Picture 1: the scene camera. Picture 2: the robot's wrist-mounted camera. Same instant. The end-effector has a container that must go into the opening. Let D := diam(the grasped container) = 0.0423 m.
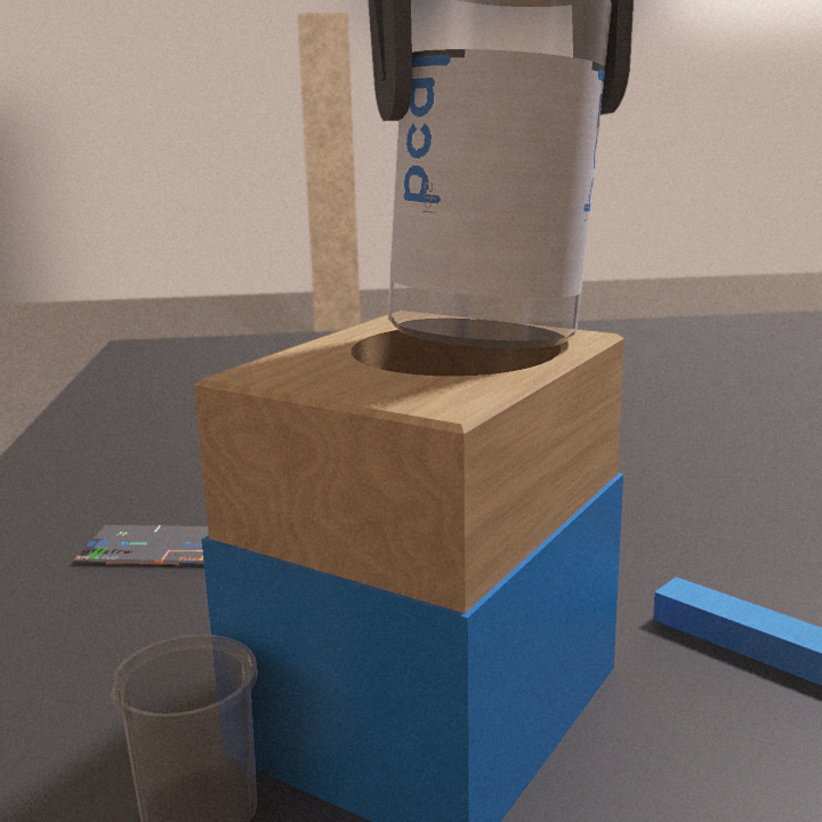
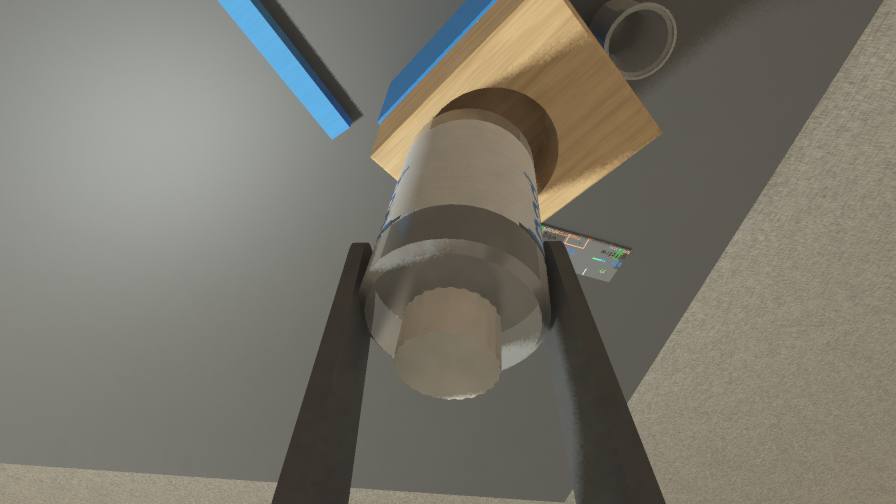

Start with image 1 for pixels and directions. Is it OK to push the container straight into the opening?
Not yet. Swing the container's rear end 5° left and 4° toward the camera, pivoting on its leading end. Move the container 5.8 mm left and 4.5 mm toward the camera. Then push it straight in.
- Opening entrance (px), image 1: [455, 347]
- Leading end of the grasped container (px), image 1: [480, 332]
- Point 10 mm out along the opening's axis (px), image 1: [454, 303]
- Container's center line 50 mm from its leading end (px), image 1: [500, 99]
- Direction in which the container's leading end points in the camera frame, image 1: [-0.06, 0.97, 0.25]
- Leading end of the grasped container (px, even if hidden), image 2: [469, 167]
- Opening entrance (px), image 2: [489, 157]
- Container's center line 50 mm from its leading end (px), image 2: [459, 260]
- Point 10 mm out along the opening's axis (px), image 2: [492, 170]
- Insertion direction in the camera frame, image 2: [-0.01, -0.60, 0.80]
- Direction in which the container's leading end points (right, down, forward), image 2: [0.09, -0.63, 0.77]
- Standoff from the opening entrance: 2.4 mm
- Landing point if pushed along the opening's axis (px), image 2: [469, 164]
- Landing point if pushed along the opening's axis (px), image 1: [480, 342]
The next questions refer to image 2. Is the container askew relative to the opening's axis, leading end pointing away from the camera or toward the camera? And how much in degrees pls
Toward, 1°
